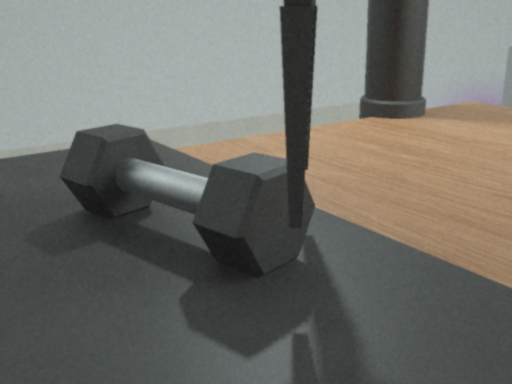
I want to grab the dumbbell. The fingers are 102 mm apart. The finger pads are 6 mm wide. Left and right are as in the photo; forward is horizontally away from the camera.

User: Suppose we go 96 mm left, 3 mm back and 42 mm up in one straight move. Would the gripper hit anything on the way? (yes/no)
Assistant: no
